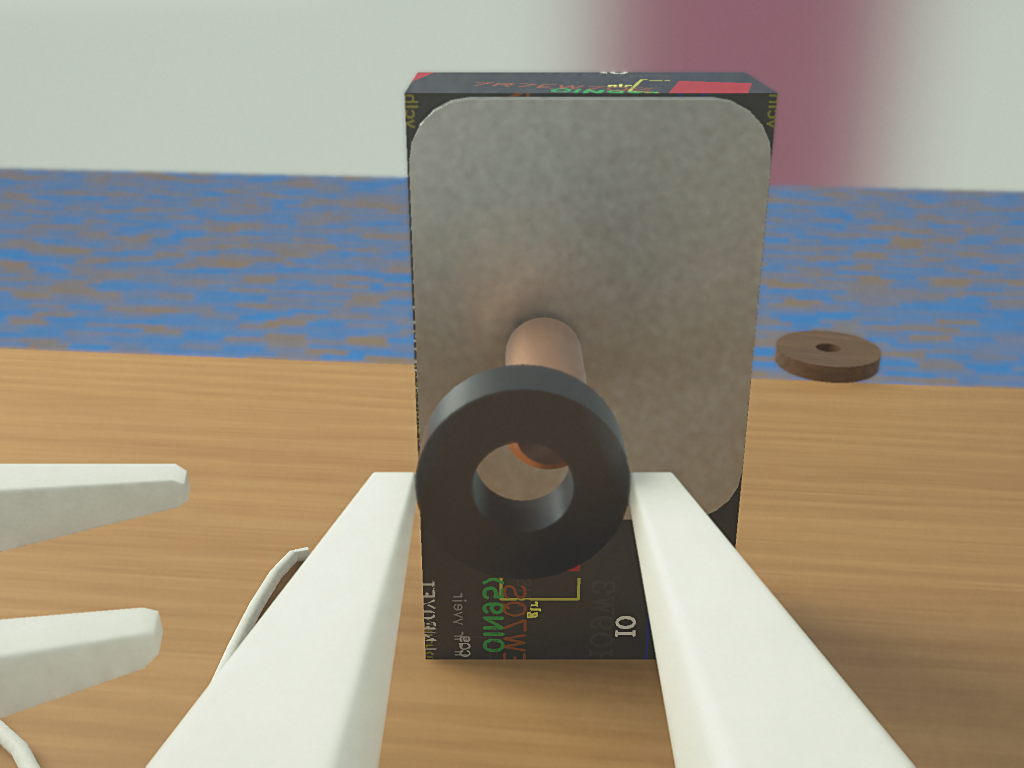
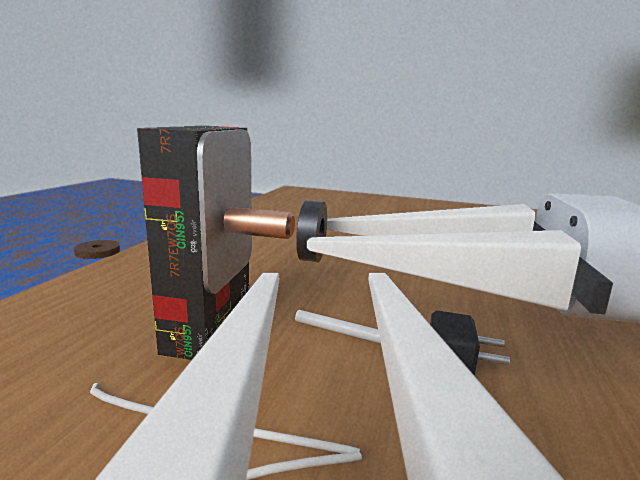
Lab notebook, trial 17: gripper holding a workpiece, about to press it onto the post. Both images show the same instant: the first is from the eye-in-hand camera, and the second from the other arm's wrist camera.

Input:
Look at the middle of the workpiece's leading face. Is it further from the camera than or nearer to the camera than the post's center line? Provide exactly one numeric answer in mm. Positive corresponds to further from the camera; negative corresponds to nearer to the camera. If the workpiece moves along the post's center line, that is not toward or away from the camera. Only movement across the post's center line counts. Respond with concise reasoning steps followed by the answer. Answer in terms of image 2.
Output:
Image 2: leading end at (303, 230), post at (292, 225)
Image 1: leading end at (522, 458), post at (549, 434)
Let g be the gap along the axis, d the offset away from image 2's camera, and s the offset downward in image 2
s ≈ 1.9 mm
In image 2 it looks 6.5 mm out along the axis: 0.97 g + 0.24 d = 6.5
In image 1 it looks -4.8 mm across the axis (right is positive): 0.93 d - 0.35 s = -4.8
Solving: g = 7.8 mm, d = -4.4 mm
Answer: -4.4
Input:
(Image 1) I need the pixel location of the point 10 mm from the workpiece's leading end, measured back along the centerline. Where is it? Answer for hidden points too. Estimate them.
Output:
(522, 486)
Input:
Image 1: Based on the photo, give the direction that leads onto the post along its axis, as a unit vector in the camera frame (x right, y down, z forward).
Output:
[0.00, -0.39, 0.92]
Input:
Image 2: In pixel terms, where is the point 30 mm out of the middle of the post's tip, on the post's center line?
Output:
(343, 230)
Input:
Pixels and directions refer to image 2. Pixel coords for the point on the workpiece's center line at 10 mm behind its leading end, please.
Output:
(321, 231)
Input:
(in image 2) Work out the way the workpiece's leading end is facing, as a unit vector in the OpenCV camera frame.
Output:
[-0.98, -0.10, 0.17]
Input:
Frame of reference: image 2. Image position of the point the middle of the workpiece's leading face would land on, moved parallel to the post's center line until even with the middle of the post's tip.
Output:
(290, 229)
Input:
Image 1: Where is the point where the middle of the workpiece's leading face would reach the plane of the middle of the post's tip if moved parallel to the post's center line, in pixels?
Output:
(522, 437)
